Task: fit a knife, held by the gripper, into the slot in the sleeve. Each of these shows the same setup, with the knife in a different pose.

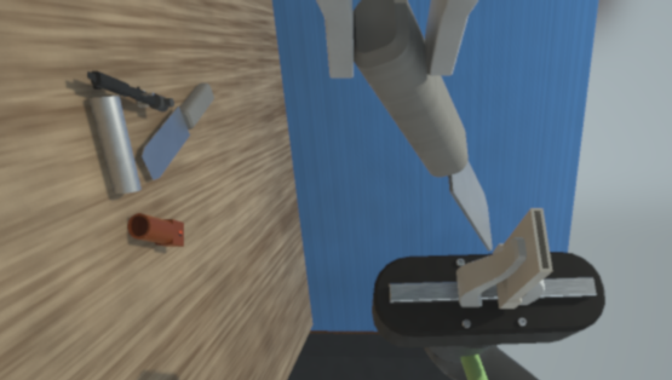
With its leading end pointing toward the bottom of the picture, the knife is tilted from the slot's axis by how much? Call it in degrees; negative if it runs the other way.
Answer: -4
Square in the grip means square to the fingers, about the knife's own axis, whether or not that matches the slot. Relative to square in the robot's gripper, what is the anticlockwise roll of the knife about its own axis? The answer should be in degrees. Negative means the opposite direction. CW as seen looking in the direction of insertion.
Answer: 1
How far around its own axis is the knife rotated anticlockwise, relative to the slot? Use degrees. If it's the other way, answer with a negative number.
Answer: 0
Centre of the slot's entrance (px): [541, 239]
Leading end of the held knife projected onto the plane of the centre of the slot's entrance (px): [488, 229]
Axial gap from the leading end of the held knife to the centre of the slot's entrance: 1 mm

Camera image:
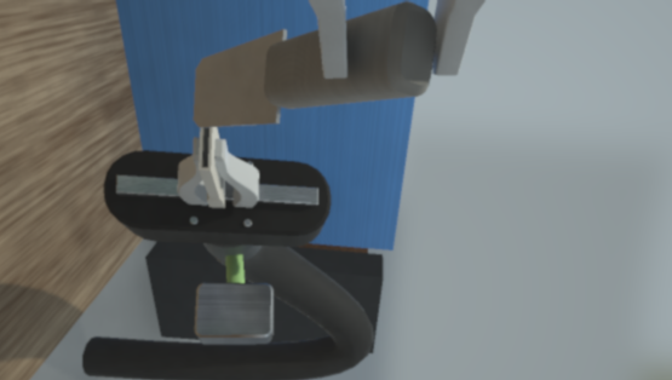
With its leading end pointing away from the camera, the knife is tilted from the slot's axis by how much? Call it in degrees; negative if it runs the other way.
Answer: 28
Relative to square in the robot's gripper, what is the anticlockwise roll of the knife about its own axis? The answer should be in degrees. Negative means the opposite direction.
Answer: -11
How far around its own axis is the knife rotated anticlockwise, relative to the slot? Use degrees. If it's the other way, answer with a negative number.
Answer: 1
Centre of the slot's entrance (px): [205, 139]
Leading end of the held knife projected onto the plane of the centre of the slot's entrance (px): [205, 131]
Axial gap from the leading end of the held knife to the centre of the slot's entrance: 35 mm

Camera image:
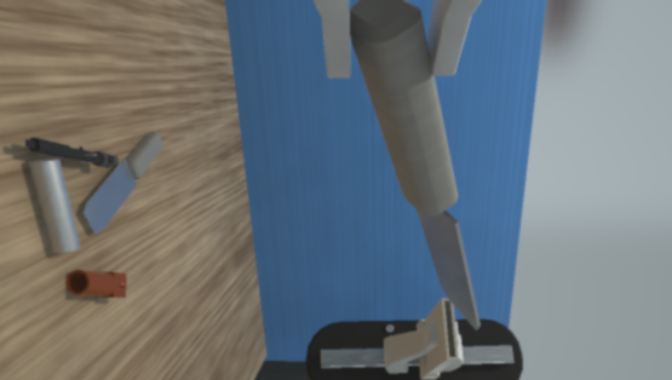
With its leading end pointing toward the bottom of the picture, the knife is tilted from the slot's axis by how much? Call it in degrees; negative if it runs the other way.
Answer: 13
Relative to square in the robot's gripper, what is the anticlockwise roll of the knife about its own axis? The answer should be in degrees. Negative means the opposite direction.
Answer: 28
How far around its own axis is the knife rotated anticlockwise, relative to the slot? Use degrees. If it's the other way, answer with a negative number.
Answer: 30
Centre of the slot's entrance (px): [450, 328]
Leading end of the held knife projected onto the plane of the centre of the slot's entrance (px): [445, 329]
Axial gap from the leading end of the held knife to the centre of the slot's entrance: 30 mm

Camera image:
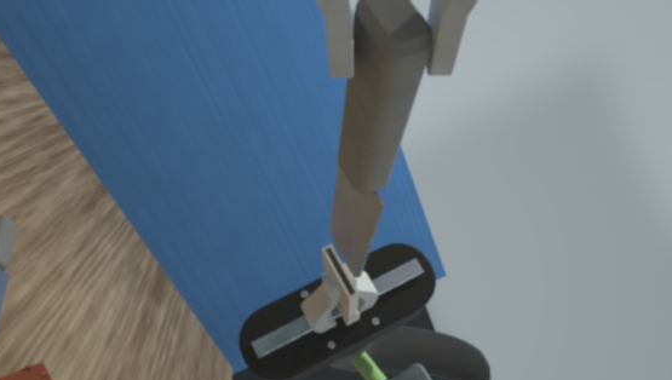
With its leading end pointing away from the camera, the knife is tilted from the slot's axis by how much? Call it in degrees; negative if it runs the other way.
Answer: -3
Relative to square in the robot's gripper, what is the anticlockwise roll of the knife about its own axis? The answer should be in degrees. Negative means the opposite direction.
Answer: 28
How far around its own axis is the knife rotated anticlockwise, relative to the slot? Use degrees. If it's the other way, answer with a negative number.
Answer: 1
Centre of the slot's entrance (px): [340, 271]
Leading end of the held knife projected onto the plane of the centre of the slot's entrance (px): [343, 275]
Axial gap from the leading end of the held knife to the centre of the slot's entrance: 25 mm

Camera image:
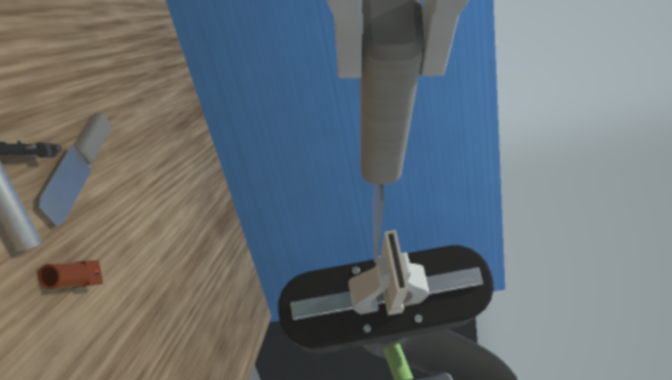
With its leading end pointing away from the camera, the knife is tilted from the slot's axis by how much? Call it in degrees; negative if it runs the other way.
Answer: -2
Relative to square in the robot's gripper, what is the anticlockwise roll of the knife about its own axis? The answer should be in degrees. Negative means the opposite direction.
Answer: 0
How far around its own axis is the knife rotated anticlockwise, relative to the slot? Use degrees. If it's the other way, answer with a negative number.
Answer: -9
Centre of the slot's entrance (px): [396, 260]
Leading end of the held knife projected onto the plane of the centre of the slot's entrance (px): [373, 247]
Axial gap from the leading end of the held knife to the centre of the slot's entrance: 10 mm

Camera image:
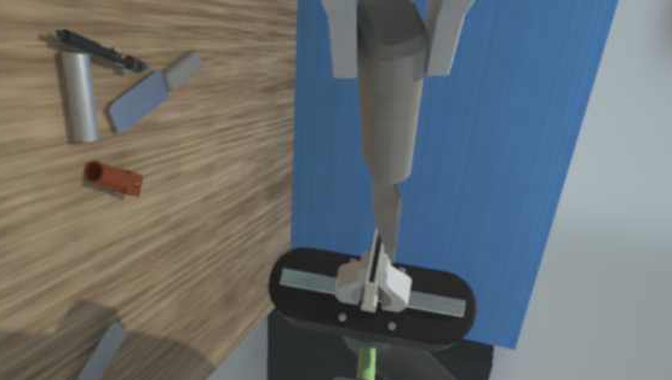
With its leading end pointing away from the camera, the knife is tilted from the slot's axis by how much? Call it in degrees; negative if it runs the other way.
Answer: 0
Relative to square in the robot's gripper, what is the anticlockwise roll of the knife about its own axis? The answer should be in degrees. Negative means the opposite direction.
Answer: 17
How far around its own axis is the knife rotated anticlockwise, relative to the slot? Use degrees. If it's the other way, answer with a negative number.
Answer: 29
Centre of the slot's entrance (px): [376, 256]
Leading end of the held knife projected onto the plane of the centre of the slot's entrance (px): [381, 257]
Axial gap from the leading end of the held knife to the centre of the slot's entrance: 23 mm

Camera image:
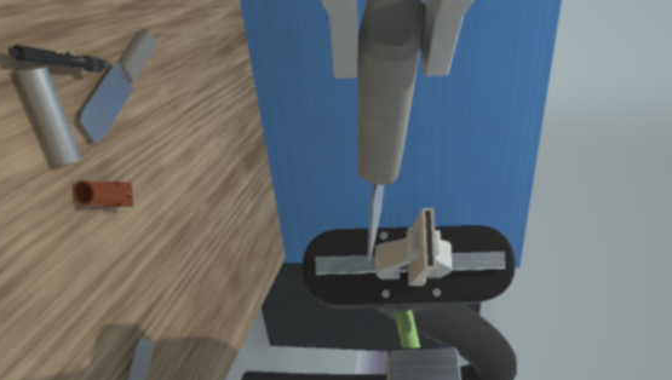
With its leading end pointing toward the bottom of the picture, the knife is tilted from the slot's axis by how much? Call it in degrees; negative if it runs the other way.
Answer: 8
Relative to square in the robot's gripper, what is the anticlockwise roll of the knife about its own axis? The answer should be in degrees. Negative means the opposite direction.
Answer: -14
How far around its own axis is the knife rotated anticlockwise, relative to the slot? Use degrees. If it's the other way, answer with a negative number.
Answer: -14
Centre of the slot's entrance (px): [429, 238]
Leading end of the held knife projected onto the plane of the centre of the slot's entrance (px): [372, 246]
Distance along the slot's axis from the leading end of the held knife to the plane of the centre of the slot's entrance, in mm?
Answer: Can't tell exactly from nearly end-on: roughly 2 to 27 mm. A side view would settle it.

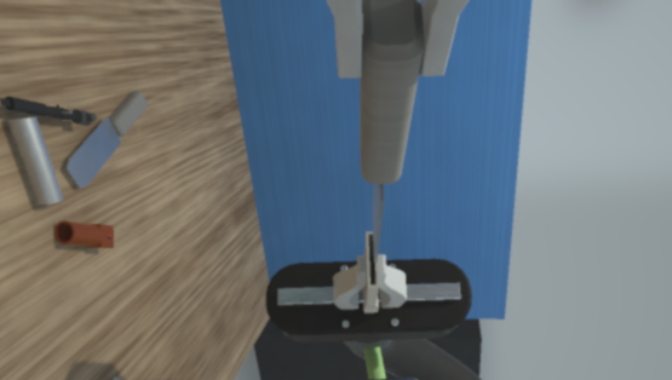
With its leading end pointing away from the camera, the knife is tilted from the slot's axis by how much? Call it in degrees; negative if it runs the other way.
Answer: 0
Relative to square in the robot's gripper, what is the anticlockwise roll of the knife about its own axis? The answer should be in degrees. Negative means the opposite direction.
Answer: 0
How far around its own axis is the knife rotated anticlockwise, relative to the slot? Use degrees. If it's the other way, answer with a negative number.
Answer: 0
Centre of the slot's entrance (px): [372, 259]
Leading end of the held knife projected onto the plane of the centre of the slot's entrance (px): [372, 259]
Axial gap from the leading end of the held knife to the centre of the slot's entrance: 28 mm
